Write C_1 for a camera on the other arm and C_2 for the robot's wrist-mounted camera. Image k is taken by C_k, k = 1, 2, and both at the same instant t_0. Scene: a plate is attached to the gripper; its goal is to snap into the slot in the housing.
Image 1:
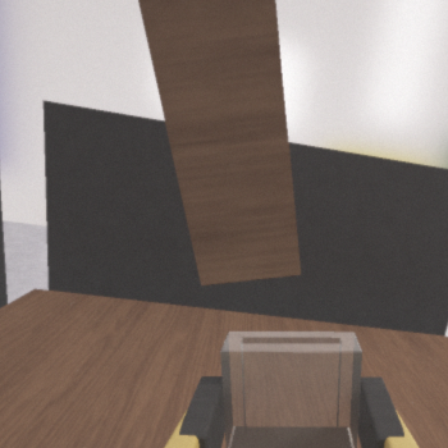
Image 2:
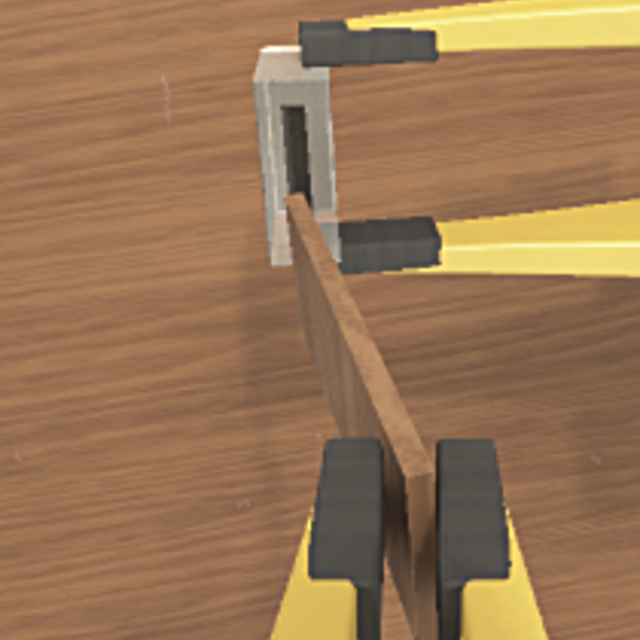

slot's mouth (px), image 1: (291, 340)
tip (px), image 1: (251, 278)
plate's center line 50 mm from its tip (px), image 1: (221, 84)
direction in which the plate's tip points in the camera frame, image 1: [0.11, 0.87, 0.47]
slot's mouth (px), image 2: (298, 176)
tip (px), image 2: (301, 260)
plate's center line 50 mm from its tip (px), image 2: (359, 402)
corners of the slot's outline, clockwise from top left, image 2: (280, 105), (305, 104), (315, 242), (292, 243)
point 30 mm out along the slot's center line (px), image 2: (296, 222)
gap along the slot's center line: 19.7 mm
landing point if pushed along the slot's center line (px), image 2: (302, 227)
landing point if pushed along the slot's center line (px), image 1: (253, 340)

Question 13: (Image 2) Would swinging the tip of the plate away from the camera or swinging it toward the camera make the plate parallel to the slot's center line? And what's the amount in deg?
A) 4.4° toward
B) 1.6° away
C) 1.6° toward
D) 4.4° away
D

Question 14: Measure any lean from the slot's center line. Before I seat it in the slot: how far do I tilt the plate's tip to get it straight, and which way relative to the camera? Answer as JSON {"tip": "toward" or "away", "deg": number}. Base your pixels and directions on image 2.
{"tip": "away", "deg": 4.4}

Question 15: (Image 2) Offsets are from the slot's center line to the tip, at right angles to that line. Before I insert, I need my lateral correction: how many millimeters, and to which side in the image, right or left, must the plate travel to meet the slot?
1.2 mm, left

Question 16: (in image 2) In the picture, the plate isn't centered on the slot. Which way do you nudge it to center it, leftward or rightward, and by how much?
Leftward, 1.2 mm

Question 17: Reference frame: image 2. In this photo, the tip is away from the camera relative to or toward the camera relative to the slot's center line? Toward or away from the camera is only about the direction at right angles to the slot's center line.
away

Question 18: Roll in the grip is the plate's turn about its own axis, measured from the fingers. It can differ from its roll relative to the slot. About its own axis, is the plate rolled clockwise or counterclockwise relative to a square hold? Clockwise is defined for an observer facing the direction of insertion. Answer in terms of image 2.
counterclockwise

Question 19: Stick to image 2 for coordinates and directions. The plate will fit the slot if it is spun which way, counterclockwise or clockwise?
clockwise

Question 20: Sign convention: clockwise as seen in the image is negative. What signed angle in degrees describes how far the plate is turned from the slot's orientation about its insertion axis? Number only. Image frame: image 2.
2.5

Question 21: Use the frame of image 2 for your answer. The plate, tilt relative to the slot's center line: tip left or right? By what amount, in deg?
left, 11.1°

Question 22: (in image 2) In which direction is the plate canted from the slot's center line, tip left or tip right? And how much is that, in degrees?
left, 11.1°
